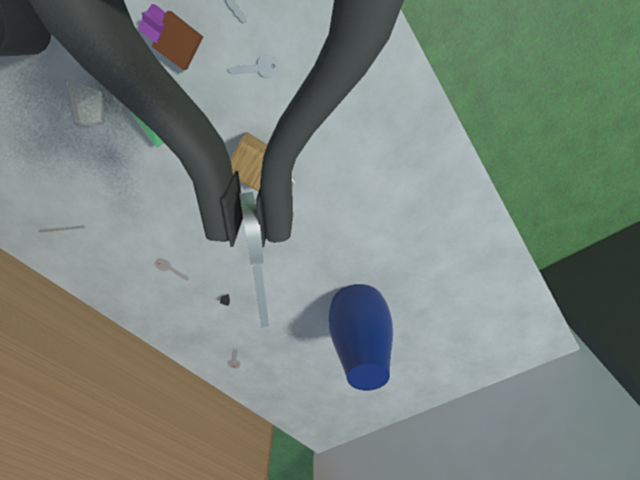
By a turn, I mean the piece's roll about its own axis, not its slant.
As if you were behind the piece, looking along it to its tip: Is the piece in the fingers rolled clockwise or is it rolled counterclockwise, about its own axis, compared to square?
Counterclockwise

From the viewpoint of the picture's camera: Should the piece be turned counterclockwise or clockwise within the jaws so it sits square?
Clockwise

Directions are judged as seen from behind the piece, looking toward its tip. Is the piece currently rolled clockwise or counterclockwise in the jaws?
Counterclockwise

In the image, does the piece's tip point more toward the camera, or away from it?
Away
